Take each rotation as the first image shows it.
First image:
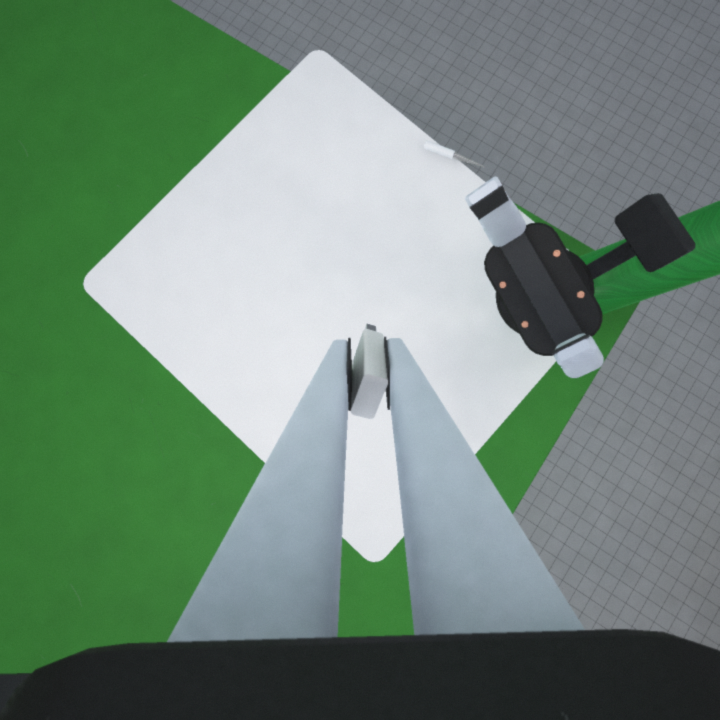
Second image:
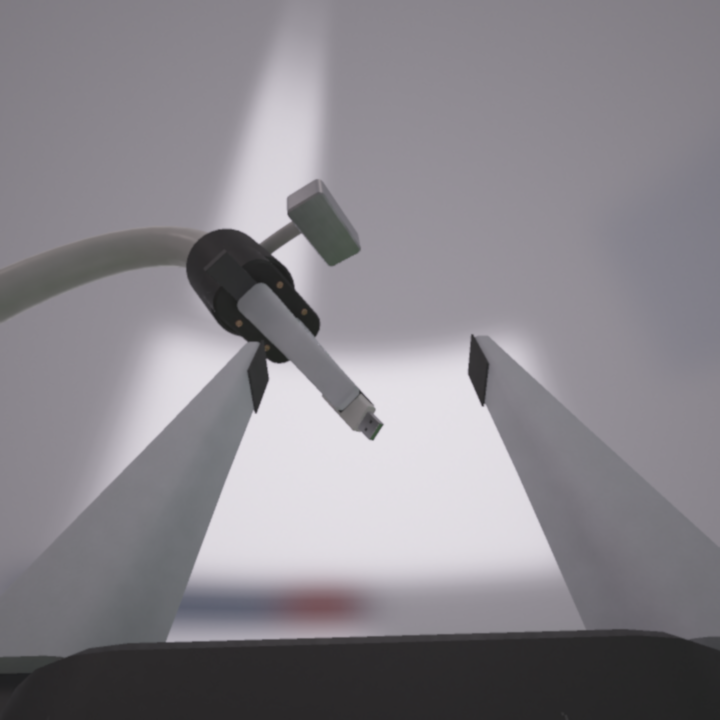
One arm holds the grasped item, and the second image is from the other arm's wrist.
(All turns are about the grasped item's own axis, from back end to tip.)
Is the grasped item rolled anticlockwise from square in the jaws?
No

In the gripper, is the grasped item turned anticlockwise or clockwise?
Clockwise

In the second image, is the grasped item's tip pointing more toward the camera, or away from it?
Toward
